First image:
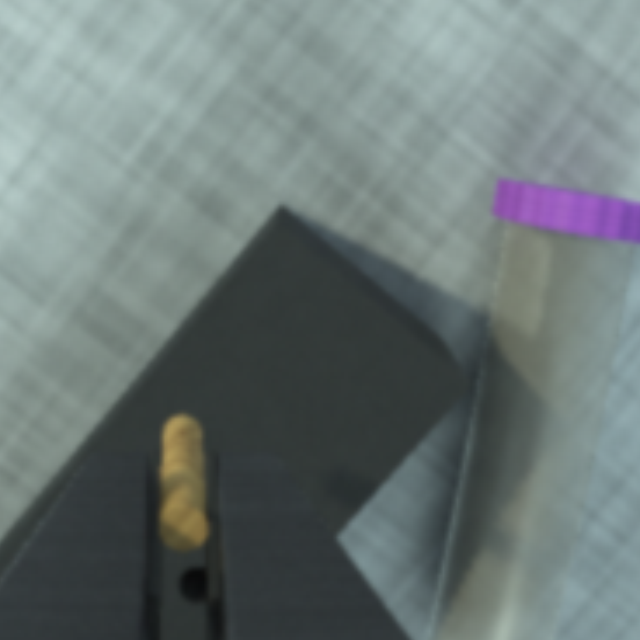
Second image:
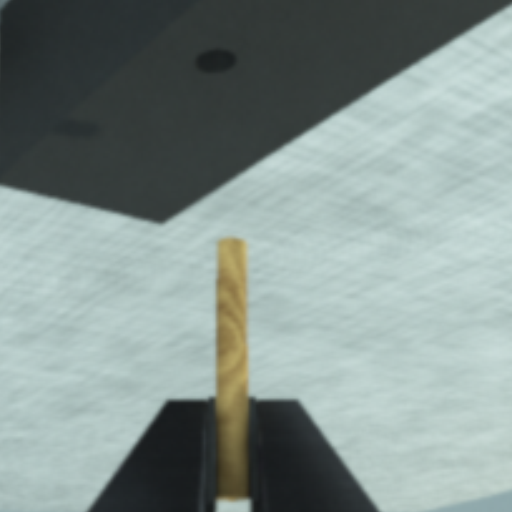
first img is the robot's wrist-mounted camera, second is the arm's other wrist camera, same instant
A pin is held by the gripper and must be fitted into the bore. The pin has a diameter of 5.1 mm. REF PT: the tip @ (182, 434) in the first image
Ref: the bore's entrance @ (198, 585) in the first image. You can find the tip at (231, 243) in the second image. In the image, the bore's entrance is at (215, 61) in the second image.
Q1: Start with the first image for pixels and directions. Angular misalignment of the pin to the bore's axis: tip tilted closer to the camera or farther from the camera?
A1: farther
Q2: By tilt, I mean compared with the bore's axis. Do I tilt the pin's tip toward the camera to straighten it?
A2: Yes.
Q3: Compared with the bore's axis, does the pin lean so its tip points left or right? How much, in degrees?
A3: 5° left
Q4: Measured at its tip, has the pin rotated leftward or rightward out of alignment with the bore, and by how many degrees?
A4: Leftward, 5°
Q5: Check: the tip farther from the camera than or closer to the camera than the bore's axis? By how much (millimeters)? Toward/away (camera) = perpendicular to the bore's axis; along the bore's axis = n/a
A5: 27.5 mm closer
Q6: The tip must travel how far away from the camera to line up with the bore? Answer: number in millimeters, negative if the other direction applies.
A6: 27.5
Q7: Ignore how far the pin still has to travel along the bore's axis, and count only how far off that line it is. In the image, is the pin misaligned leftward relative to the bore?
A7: Yes
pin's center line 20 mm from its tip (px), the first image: (182, 472)
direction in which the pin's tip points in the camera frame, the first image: [-0.01, -0.11, 0.99]
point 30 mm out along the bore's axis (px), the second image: (234, 245)
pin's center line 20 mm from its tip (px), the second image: (232, 358)
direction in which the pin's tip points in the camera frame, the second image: [-0.01, -0.93, 0.36]
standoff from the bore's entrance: 17.3 mm
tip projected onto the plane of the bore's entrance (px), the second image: (222, 153)
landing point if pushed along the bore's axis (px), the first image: (192, 406)
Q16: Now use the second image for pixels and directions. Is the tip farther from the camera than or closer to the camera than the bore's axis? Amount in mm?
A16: 28.6 mm farther
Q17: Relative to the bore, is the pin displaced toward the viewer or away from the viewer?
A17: Away from the viewer
